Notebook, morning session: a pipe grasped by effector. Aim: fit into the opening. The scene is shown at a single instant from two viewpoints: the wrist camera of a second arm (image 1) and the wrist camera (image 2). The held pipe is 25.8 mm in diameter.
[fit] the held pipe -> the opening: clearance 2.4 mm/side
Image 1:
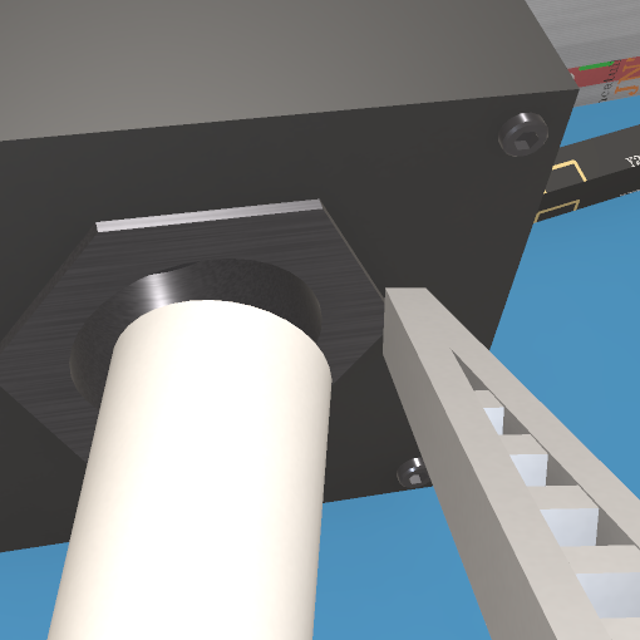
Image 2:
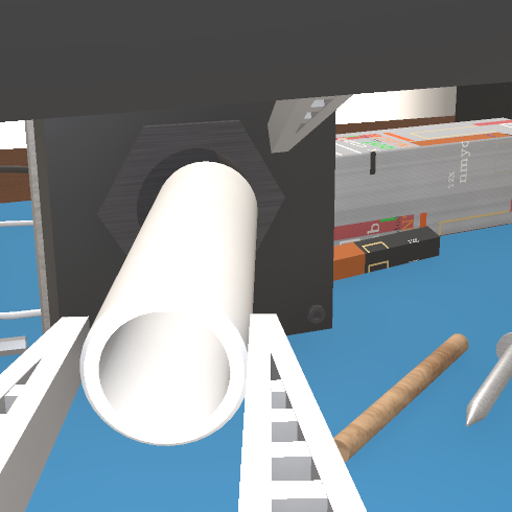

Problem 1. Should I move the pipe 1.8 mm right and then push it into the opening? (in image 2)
No. That move goes the wrong way. Swing the pipe's tail end 19.7° right, pivoting on its leading end. Move the pipe 1.8 mm left. Then slide it straight in.
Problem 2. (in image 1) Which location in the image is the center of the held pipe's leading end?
(220, 375)
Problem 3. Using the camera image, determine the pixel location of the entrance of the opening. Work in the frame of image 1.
(197, 346)
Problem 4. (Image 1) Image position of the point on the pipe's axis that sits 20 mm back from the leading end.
(198, 522)
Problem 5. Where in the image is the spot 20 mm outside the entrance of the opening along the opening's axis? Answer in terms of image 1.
(236, 490)
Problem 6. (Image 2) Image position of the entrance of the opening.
(195, 206)
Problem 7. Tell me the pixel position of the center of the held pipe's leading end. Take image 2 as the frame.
(207, 210)
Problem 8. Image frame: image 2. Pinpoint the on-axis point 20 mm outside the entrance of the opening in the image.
(217, 227)
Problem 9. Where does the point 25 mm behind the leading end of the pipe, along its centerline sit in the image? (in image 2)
(199, 239)
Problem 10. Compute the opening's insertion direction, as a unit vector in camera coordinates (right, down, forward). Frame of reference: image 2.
[-0.38, -0.27, 0.88]
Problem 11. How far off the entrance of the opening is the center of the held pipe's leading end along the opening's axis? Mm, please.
4.5 mm
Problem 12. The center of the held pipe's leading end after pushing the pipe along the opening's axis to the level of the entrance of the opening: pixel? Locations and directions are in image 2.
(202, 206)
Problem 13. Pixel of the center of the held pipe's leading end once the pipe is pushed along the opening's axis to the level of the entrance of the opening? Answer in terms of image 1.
(212, 345)
